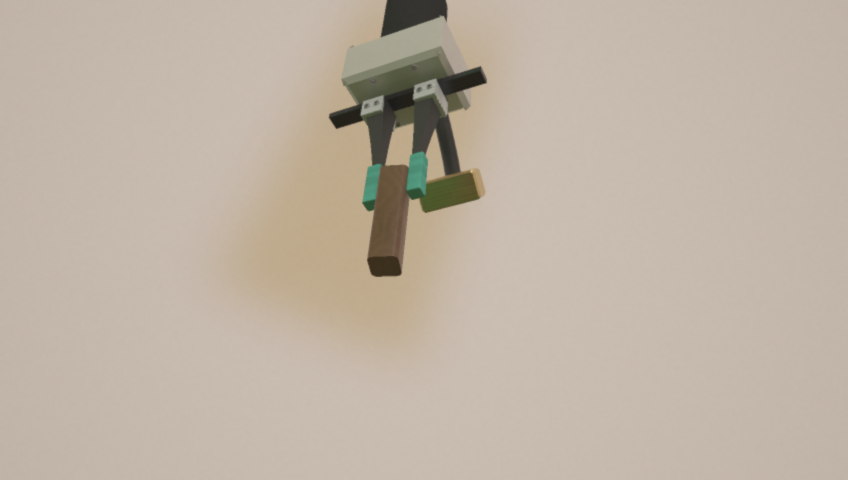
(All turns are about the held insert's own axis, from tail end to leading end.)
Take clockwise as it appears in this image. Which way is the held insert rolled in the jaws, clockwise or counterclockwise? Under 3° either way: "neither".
clockwise
